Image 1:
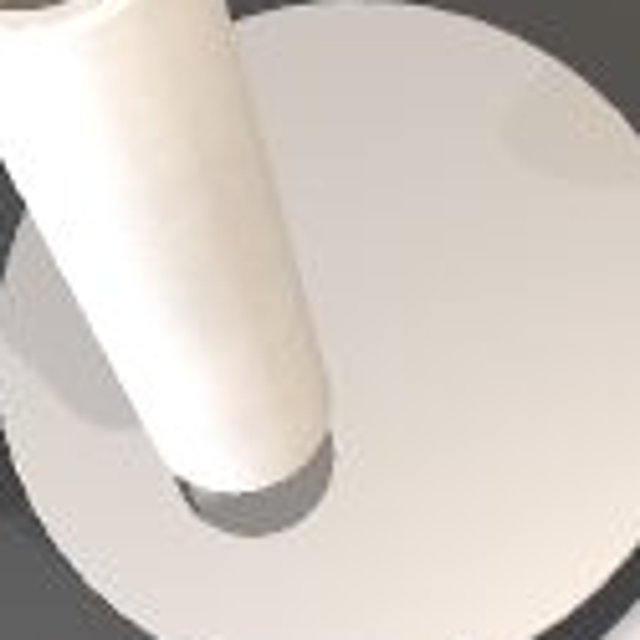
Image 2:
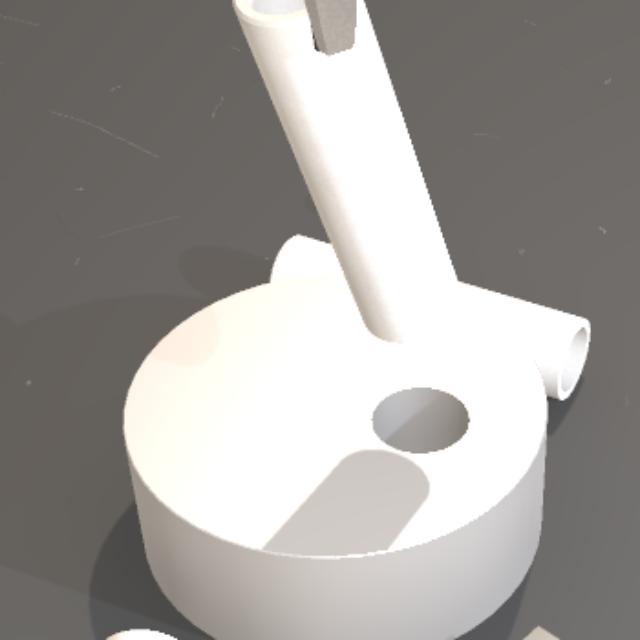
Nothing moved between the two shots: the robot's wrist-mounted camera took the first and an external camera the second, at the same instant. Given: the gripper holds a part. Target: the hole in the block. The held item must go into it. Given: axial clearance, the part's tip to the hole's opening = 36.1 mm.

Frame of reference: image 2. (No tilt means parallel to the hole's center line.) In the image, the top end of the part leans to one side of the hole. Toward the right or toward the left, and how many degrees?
Toward the left, 13°

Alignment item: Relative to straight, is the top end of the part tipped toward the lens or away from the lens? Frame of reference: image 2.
The top end is tipped 9° toward the lens.

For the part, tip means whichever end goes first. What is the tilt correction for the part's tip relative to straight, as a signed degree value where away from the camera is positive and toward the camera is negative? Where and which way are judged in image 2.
-9°
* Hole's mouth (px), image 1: (252, 456)
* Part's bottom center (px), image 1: (239, 407)
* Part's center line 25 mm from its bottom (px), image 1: (203, 317)
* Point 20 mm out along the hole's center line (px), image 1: (240, 436)
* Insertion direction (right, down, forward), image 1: [0.19, 0.13, 0.97]
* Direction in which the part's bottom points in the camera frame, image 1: [0.26, 0.39, 0.89]
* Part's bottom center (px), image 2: (411, 303)
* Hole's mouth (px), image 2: (420, 419)
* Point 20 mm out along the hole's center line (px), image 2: (419, 358)
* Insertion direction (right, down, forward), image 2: [0.00, 0.69, 0.72]
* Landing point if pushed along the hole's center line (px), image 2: (413, 417)
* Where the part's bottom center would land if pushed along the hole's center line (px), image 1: (260, 447)

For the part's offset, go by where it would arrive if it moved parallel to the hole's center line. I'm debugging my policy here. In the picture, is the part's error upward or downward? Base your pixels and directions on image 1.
Upward

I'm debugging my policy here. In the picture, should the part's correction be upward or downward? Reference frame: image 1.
Downward

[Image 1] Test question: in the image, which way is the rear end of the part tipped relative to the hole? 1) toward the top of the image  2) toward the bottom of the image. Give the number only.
1

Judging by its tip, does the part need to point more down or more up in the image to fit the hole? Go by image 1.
up
